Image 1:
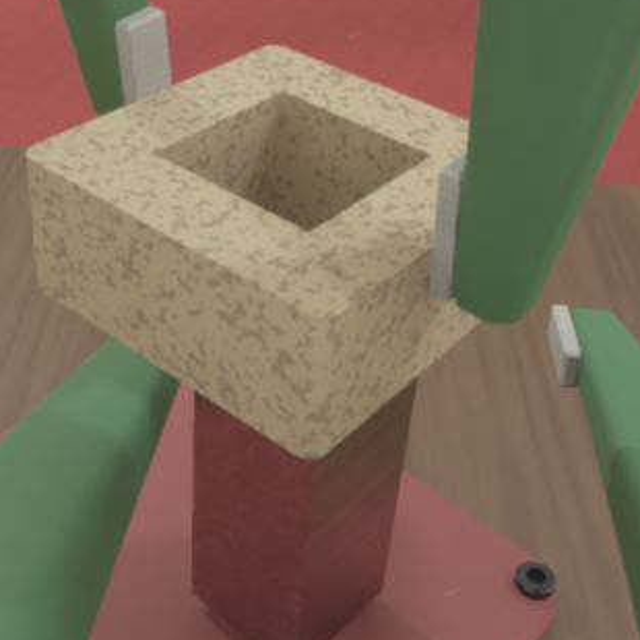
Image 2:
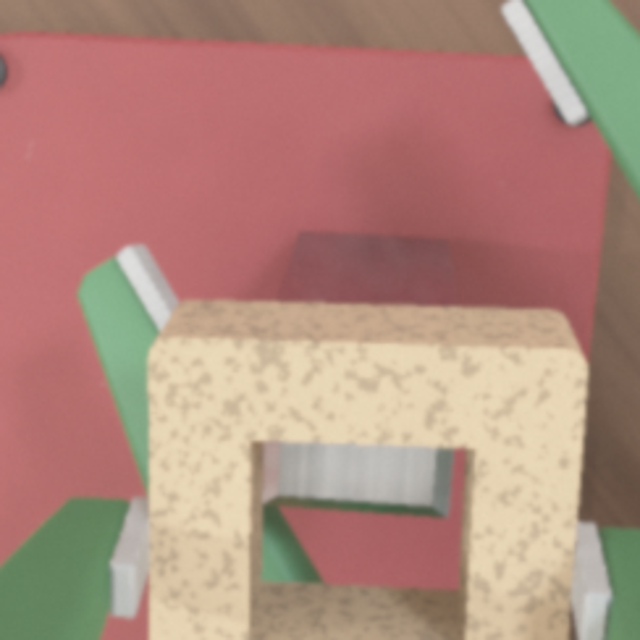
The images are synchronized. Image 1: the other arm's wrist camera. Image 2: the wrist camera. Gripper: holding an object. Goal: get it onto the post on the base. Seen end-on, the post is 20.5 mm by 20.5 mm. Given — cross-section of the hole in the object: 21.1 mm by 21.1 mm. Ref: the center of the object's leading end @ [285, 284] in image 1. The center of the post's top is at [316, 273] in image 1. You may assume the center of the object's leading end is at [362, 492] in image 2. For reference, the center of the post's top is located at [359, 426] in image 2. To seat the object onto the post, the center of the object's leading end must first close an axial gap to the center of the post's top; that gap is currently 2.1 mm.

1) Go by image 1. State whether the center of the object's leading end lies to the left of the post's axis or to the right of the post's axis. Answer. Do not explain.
Left

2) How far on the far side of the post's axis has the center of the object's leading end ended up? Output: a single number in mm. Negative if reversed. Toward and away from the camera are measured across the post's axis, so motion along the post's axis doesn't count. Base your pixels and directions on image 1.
-5.6

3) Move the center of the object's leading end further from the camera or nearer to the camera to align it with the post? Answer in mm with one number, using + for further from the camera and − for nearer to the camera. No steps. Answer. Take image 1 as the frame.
5.6

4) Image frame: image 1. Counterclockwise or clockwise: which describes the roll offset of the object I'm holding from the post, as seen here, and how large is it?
Counterclockwise, 2°.

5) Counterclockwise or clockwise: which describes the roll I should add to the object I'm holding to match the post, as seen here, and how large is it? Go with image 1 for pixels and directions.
Clockwise, 2°.

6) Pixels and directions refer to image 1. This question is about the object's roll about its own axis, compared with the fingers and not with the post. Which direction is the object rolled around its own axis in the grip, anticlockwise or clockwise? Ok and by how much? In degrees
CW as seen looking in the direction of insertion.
Anticlockwise, 1°

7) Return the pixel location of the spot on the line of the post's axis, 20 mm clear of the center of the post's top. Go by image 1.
[329, 125]

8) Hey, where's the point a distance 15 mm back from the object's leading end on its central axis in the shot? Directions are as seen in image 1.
[293, 171]

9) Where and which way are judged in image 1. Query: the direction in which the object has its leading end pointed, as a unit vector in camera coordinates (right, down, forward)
[-0.06, 0.82, 0.56]

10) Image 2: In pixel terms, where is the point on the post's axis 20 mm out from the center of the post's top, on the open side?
[355, 486]

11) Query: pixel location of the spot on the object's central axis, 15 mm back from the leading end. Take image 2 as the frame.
[359, 541]

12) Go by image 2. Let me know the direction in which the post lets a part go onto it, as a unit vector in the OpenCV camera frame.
[0.10, -0.29, 0.95]

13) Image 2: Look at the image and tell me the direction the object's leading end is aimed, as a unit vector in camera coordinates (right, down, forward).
[0.10, -0.29, 0.95]

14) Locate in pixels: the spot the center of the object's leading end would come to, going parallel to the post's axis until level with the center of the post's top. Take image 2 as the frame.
[362, 486]

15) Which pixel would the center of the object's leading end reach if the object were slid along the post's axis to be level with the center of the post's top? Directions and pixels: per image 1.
[284, 299]

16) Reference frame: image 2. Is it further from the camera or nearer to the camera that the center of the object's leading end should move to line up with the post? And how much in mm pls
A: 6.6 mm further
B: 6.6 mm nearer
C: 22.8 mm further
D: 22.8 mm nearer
B

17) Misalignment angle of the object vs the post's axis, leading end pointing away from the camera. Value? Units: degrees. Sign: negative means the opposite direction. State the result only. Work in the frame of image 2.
0
